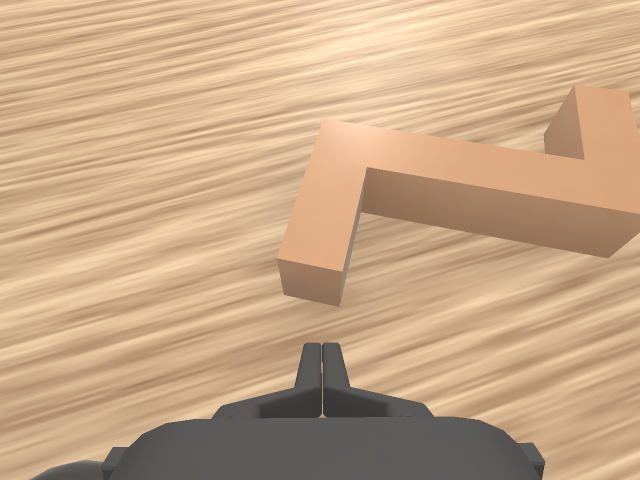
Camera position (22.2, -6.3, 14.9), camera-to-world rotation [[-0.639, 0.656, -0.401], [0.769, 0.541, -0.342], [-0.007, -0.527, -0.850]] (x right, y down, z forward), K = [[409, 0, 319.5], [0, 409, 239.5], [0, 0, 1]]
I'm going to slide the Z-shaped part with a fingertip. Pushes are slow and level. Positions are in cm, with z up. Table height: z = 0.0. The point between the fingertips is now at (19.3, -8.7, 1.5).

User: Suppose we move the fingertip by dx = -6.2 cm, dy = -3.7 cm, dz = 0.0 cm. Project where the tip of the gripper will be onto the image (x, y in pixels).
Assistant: (348, 186)

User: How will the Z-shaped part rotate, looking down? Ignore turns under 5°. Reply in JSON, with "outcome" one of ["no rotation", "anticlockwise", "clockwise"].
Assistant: {"outcome": "clockwise"}
